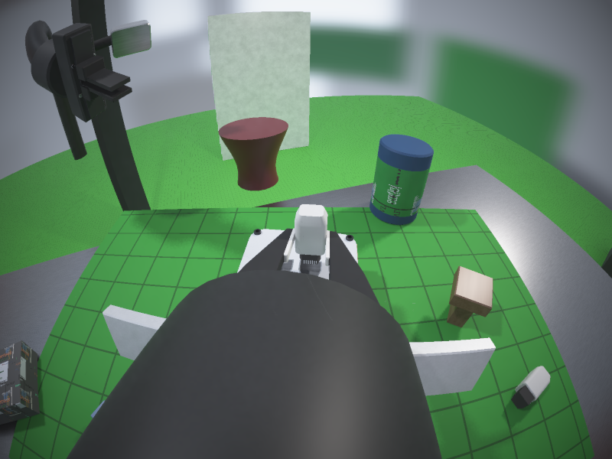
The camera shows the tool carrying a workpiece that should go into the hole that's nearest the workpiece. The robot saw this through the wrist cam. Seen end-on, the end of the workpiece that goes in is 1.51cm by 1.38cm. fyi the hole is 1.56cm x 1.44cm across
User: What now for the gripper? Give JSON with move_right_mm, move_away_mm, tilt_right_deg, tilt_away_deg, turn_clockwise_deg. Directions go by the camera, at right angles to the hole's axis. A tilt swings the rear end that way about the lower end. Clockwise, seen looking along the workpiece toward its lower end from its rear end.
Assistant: {"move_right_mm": 0.0, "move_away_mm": 0.0, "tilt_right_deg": 0, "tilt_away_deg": 0, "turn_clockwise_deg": 0}
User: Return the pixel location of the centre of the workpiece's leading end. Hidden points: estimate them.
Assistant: (310, 257)
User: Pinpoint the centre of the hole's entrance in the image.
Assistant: (310, 268)
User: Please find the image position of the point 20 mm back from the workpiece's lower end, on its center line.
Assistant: (310, 236)
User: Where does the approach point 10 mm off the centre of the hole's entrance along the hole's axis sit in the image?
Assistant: (310, 259)
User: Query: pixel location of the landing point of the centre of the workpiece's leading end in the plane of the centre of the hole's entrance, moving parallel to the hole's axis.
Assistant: (310, 268)
